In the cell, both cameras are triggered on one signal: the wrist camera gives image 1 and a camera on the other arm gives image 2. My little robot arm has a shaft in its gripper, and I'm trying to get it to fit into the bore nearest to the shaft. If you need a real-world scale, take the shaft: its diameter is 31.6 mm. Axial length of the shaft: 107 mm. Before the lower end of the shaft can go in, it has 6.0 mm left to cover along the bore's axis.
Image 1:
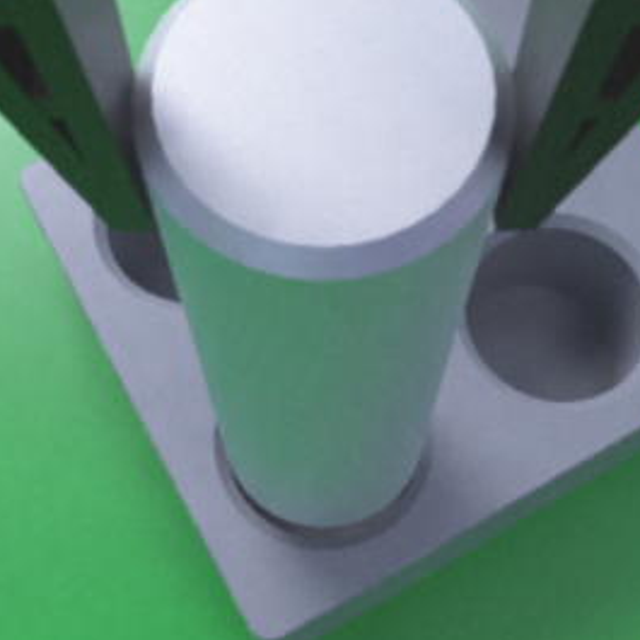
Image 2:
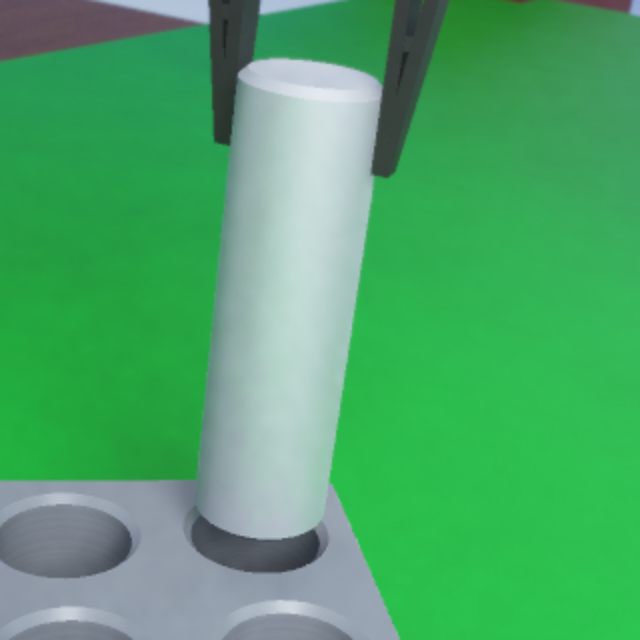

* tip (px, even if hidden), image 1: (323, 429)
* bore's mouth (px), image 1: (323, 439)
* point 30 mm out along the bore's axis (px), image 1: (323, 385)
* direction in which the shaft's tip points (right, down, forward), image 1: [0.00, 0.38, 0.92]
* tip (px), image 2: (259, 509)
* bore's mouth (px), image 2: (256, 530)
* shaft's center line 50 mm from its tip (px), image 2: (282, 321)
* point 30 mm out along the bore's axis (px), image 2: (269, 422)
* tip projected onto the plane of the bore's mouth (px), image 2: (256, 530)
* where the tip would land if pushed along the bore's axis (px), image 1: (323, 438)
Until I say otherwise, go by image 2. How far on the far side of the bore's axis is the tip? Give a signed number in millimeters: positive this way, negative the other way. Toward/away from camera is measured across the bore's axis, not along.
0
